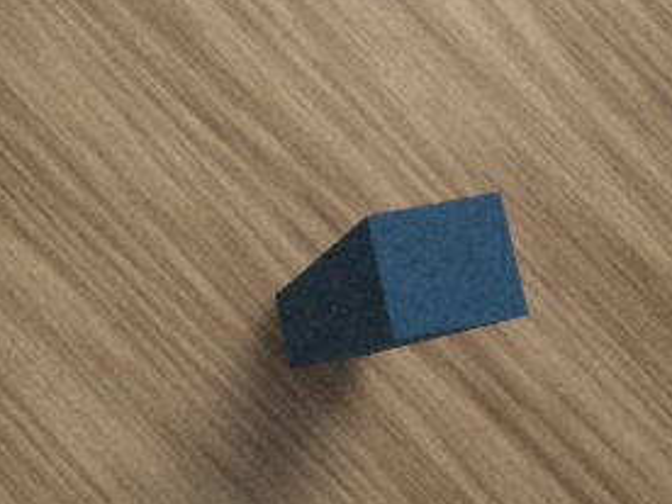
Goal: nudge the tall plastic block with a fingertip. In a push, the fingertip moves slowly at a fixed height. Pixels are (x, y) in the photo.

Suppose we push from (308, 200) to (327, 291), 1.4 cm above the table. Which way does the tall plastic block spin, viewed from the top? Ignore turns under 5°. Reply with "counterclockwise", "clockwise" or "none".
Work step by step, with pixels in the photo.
In the photo, it goes mostly down.
The center of mass is at (368, 302). Projected to the push's height, it's at (333, 319).
The push's line passes through the center of mass.
Pushing down, through the center of mass, slides it with almost no turn.
Answer: none
